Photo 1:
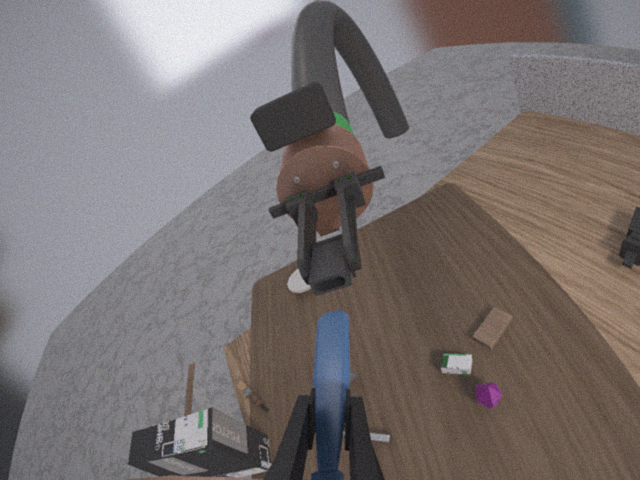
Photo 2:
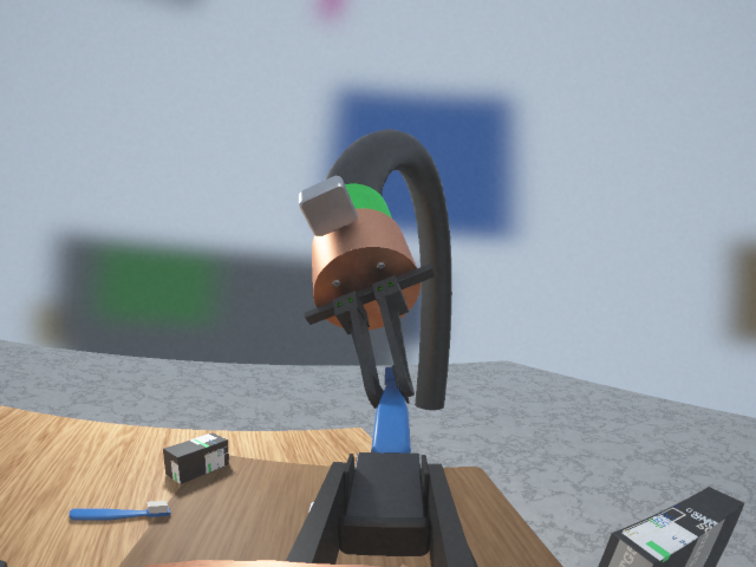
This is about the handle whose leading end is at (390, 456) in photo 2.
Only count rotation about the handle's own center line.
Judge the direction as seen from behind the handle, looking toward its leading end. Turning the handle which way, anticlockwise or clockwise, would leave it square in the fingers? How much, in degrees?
20° clockwise

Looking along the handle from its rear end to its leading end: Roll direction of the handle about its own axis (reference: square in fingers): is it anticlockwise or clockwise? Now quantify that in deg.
20° anticlockwise

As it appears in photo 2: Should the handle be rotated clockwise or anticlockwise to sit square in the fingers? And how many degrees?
20° anticlockwise

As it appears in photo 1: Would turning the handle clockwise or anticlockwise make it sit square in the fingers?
clockwise
